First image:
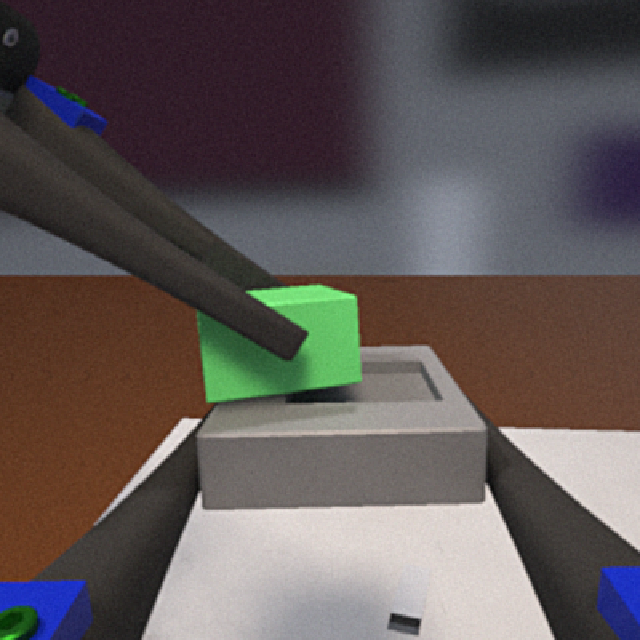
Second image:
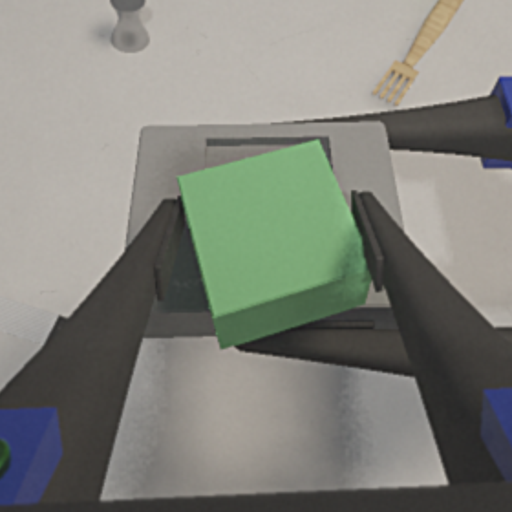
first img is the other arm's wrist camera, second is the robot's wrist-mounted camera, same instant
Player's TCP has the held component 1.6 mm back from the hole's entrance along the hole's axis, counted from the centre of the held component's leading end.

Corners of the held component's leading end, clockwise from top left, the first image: (204, 369), (324, 355), (359, 383), (209, 403)
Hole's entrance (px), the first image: (361, 379)
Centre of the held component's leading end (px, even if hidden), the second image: (271, 259)
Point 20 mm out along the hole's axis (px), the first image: (359, 302)
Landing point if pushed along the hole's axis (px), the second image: (271, 263)
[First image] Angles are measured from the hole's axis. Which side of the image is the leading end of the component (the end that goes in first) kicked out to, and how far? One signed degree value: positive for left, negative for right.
-2°
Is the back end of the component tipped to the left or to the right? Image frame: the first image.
left
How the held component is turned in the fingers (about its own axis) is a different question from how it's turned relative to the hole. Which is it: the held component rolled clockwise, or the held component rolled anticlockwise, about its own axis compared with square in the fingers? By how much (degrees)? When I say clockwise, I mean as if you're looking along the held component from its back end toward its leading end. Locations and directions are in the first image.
Anticlockwise, 15°
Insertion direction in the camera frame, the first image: [0.02, 0.98, 0.18]
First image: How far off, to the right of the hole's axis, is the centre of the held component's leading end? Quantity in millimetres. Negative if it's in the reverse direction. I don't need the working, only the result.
-22.0
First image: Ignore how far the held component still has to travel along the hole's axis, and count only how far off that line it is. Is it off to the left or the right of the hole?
left
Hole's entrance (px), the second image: (269, 189)
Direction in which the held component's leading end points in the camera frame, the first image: [0.06, 0.99, 0.16]
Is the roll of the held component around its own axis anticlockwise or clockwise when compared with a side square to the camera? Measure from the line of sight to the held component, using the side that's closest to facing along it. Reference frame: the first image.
Anticlockwise
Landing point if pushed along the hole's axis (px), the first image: (275, 381)
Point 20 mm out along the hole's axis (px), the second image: (269, 144)
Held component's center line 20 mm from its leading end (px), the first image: (268, 298)
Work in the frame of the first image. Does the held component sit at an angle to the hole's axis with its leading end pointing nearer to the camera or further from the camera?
Nearer
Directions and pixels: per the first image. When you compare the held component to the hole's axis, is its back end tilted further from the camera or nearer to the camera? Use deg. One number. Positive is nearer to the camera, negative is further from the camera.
-2
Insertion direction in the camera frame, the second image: [-0.02, 0.65, 0.76]
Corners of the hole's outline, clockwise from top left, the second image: (205, 138), (329, 136), (341, 246), (200, 250)
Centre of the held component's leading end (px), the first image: (275, 375)
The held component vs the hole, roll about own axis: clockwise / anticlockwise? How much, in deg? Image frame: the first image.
Anticlockwise, 15°
